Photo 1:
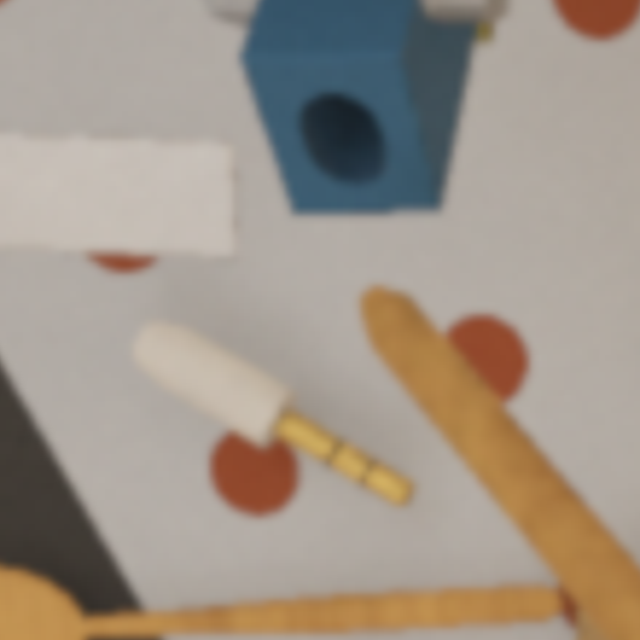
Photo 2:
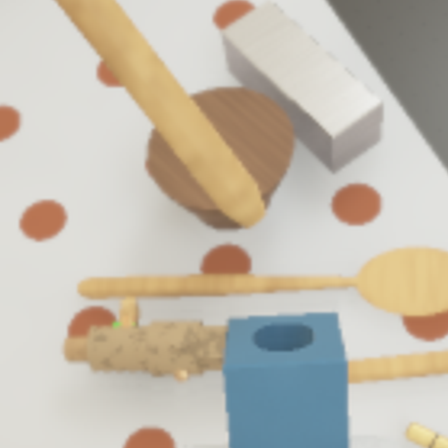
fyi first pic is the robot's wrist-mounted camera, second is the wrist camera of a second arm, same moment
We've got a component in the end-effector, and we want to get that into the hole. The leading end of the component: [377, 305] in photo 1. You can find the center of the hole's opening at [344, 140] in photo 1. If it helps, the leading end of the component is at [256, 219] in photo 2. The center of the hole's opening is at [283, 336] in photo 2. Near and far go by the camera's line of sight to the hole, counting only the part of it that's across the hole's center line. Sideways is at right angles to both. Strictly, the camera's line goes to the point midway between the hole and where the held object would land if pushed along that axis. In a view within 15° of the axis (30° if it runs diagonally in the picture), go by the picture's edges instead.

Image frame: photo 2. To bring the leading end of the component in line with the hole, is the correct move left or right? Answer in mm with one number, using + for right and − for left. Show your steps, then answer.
Leading end at [256, 219], hole at [283, 336]
Gap along the axis ≈ 14.4 mm
Pushed straight in, it lands at [262, 313]
Its miss has a component of 20.0 px left
Scale that way ≈ 6.81 px/mm
Offset = 20.0 / 6.81 = 2.9 mm
Answer: +2.9
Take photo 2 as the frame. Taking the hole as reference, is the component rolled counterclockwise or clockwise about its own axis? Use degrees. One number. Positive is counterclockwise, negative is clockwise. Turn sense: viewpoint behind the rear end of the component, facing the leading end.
+3
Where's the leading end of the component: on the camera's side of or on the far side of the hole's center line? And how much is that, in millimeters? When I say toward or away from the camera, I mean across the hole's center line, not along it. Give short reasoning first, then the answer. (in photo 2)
Photo 2: leading end at [256, 219], hole at [283, 336]
Photo 1: leading end at [377, 305], hole at [344, 140]
Let g be the gap along the axis, d the offset away from photo 2's camera, and s the offset to the right in photo 2
s ≈ -2.9 mm
In photo 2 it looks 17.1 mm out along the axis: 0.93 g + 0.37 d = 17.1
In photo 1 it looks 14.6 mm out along the axis: 0.59 g + 0.71 d + 0.37 s = 14.6
Solving: g = 14.3 mm, d = 10.2 mm
Answer: 10.2 mm to the far side
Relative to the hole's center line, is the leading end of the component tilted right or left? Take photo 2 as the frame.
Right
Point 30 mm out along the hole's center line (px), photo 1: [295, 327]
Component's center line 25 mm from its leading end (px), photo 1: [487, 438]
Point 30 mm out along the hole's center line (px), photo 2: [272, 116]
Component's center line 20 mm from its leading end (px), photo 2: [167, 105]
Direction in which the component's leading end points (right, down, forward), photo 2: [0.61, 0.71, 0.35]
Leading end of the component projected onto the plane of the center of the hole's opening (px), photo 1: [395, 221]
